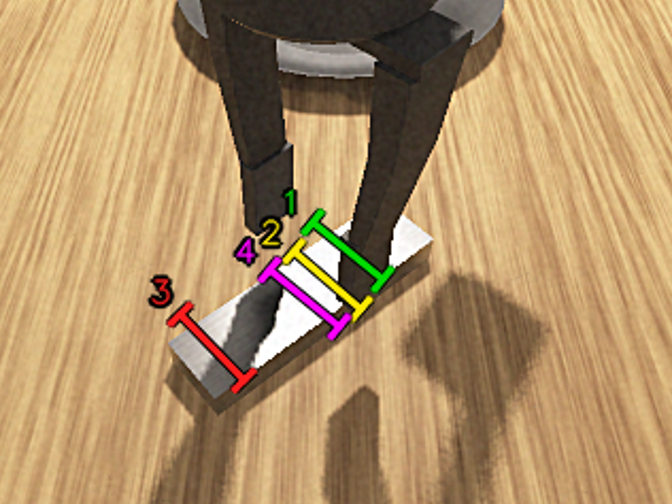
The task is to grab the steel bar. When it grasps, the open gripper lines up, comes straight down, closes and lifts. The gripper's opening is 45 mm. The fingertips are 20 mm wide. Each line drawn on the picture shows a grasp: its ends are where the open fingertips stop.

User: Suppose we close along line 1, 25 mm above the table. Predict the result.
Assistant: The fingers miss it, and close on air.
